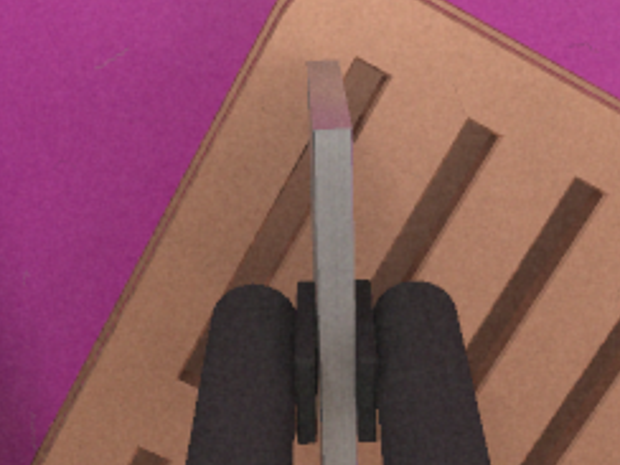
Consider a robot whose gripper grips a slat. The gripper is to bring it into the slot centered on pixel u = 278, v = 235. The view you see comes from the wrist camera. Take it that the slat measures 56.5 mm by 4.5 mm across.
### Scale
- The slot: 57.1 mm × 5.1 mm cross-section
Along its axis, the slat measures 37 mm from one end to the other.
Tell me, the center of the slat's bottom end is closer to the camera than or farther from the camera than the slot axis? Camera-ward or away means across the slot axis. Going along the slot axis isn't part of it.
Farther
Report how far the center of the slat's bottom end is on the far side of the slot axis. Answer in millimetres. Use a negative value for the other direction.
+2.1
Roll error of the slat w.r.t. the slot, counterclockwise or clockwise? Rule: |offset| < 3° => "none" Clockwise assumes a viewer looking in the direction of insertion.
Counterclockwise
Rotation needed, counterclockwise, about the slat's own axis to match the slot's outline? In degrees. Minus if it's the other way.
-30
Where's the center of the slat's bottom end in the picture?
[327, 246]
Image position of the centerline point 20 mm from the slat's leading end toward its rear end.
[332, 299]
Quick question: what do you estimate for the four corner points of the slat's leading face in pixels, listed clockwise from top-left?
[306, 60], [338, 59], [345, 413], [316, 414]
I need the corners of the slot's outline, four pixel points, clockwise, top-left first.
[357, 60], [388, 77], [207, 394], [177, 380]
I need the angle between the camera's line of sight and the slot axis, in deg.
20
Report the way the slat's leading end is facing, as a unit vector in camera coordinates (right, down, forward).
[-0.06, -0.36, 0.93]
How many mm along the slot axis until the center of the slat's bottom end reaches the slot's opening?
0.1 mm
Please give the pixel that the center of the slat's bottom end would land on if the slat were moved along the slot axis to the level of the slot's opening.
[327, 246]
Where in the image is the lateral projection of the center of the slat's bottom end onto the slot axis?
[278, 235]
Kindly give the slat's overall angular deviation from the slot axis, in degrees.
0
